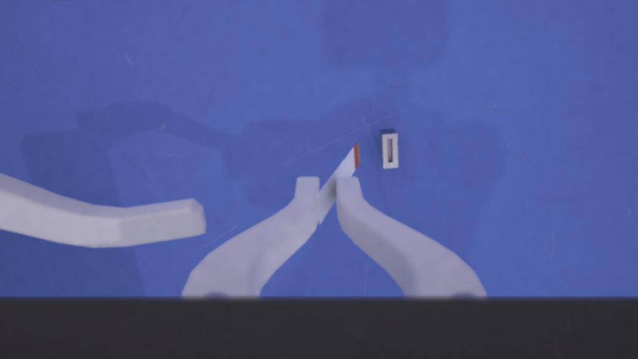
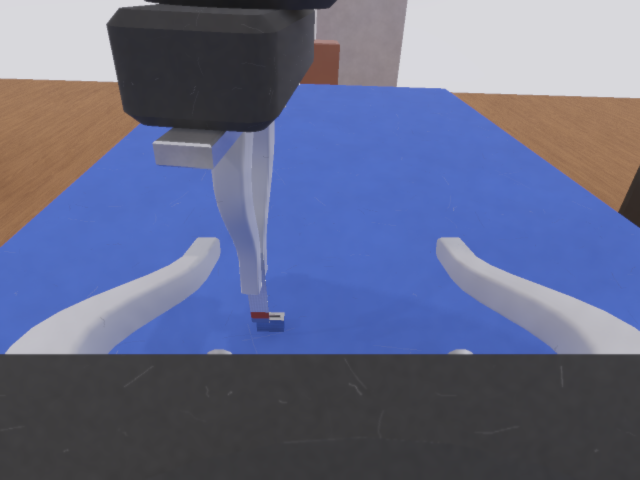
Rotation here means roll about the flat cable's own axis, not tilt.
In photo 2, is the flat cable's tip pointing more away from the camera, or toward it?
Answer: away
